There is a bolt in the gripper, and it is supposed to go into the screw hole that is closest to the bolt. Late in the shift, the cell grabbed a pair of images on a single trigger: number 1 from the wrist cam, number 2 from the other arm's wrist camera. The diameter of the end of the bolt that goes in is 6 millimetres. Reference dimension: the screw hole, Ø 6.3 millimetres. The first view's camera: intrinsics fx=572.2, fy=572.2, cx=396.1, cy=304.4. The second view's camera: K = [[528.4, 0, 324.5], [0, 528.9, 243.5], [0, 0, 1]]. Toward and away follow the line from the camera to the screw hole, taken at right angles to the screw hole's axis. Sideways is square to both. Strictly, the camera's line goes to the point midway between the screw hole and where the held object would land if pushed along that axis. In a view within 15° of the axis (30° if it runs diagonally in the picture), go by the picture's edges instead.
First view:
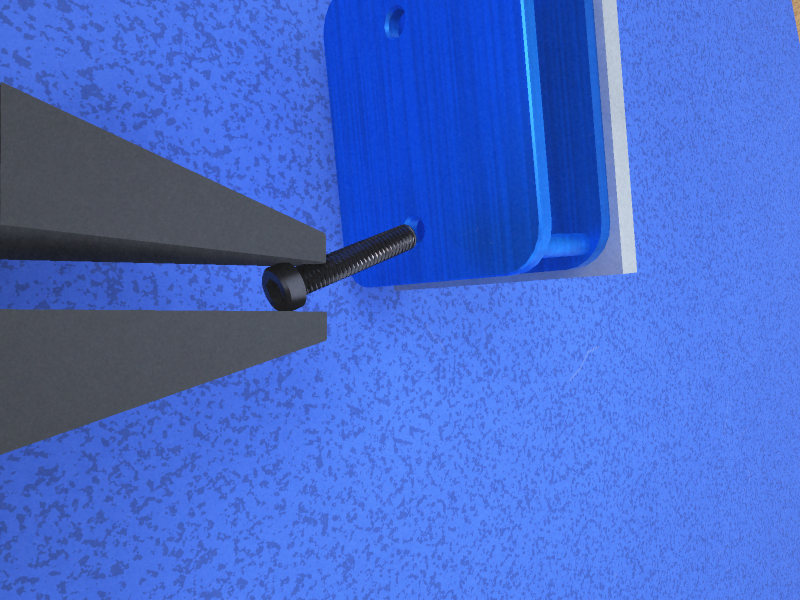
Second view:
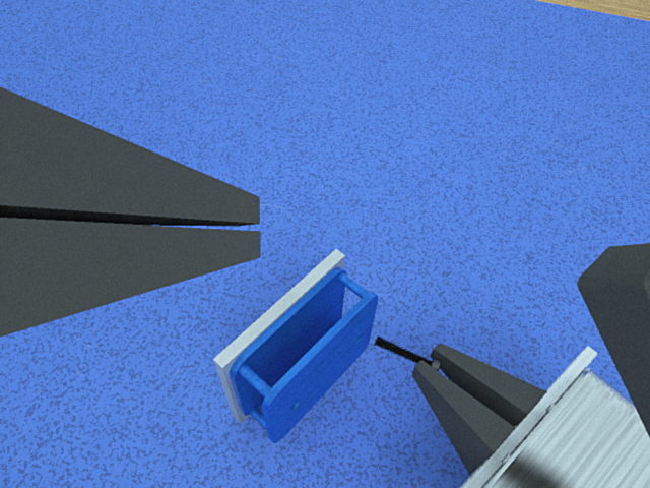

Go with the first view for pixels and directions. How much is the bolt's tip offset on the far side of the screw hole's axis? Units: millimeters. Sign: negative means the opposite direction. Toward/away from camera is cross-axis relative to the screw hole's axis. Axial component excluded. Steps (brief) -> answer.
The first view: leading end at [407, 236], screw hole at [413, 230]
The second view: leading end at [375, 340], screw hole at [358, 338]
Let g be the gap along the axis, d the offset away from the first view's camera, and s the offset downward in the first view
s ≈ 1.3 mm
In the first view it looks 1.4 mm out along the axis: 0.75 g + 0.67 d = 1.4
In the second view it looks 7.4 mm out along the axis: 0.97 g + 0.2 d + 0.11 s = 7.4
Solving: g = 9.2 mm, d = -8.2 mm
=> -8.2
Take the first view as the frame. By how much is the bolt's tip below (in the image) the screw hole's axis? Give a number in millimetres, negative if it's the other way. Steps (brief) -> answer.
Leading end at [407, 236], screw hole at [413, 230]
Gap along the axis ≈ 9.1 mm
Pushed straight in, it lands at [437, 235]
Its miss has a component of 5.7 px down in the image
Scale that way ≈ 4.24 px/mm
Offset = 5.7 / 4.24 = 1.3 mm
=> 1.3
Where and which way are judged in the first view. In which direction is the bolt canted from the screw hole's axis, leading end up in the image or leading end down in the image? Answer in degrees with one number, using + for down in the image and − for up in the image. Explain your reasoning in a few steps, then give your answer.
Leading end at [407, 236]
30 mm back along its center line: [297, 282]
If it were straight, that would be at [288, 239]
The difference has a component of 42.5 px down in the image
At about 5.28 px/mm, that's 42.5 / 5.28 = 8.0 mm
Its rear end leans asin(8.0 / 30) = 15° that way, so its leading end points up in the image
=> -15
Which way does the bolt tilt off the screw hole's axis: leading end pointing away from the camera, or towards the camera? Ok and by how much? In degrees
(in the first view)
2° away
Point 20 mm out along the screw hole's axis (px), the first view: [346, 231]
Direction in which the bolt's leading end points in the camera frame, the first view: [0.71, -0.36, 0.60]
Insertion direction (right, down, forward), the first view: [0.77, -0.10, 0.64]
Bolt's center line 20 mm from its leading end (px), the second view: [411, 356]
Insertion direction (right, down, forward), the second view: [-0.74, -0.55, 0.38]
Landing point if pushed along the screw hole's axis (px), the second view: [362, 329]
